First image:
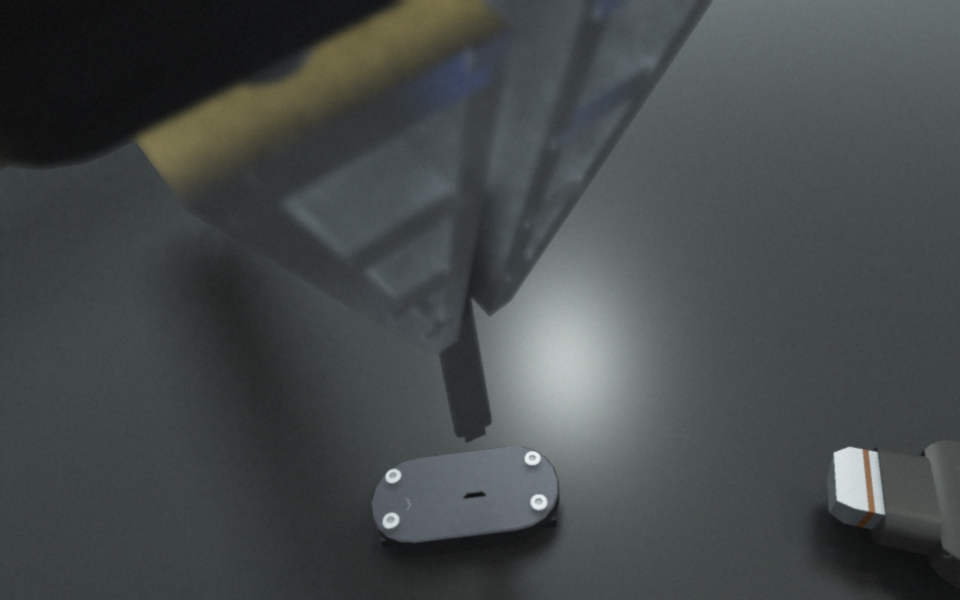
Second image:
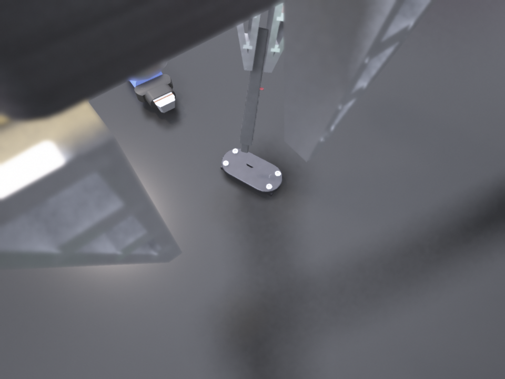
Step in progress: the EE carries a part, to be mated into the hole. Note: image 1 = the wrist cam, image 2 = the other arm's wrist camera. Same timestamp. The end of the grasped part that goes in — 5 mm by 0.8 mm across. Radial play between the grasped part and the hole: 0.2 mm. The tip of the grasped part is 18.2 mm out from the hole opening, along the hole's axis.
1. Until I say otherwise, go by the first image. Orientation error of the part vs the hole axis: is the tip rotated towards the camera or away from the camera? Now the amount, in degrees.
17 deg away
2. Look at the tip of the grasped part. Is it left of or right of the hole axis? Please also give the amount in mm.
3.1 mm right
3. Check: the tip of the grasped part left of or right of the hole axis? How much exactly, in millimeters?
3.1 mm right
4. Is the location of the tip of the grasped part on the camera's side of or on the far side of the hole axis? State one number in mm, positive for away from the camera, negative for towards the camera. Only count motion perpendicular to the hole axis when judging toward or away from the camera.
2.4
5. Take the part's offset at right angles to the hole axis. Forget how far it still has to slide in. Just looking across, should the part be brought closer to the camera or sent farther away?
closer
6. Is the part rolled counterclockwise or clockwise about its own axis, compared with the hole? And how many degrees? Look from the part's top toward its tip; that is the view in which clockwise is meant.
19 deg counterclockwise
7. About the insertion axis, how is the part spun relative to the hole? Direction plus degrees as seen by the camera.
CCW 19°
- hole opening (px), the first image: [474, 494]
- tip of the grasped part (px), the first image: [475, 437]
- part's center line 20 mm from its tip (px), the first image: [468, 401]
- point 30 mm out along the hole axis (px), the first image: [455, 415]
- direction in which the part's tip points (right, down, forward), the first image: [0.06, 0.54, 0.84]
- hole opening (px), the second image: [249, 165]
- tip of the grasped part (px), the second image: [244, 152]
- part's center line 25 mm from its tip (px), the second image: [249, 119]
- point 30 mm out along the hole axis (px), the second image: [250, 139]
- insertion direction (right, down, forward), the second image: [-0.02, 0.47, 0.88]
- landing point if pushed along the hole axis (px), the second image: [244, 166]
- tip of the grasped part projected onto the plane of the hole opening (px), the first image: [485, 483]
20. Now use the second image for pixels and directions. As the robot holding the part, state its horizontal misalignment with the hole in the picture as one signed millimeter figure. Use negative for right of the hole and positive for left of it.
+3.8 mm
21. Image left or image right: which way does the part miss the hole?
Image left
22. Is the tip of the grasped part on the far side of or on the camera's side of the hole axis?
camera's side
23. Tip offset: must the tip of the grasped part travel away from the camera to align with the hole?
yes
